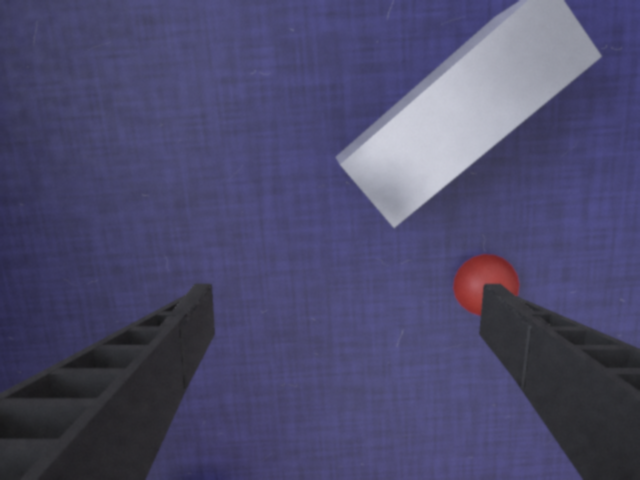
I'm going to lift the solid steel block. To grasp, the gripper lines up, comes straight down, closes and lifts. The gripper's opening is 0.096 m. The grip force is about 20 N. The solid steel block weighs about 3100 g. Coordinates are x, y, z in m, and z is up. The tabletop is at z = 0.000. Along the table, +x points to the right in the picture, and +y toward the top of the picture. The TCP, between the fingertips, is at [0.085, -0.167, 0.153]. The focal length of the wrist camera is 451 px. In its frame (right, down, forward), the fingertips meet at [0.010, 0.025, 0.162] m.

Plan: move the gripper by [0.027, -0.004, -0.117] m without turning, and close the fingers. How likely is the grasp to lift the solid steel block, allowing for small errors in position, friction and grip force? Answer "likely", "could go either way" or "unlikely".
unlikely

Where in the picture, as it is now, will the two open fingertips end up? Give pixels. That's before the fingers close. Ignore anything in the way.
[301, 242] and [458, 242]

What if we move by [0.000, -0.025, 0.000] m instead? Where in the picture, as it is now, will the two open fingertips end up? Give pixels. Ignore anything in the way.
[217, 373] and [475, 373]

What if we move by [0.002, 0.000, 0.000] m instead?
[219, 309] and [485, 309]

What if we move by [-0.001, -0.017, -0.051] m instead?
[238, 301] and [439, 301]

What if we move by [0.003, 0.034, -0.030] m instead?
[232, 202] and [468, 202]

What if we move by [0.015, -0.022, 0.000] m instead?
[258, 364] and [516, 364]

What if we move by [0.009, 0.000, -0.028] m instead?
[251, 284] and [479, 284]
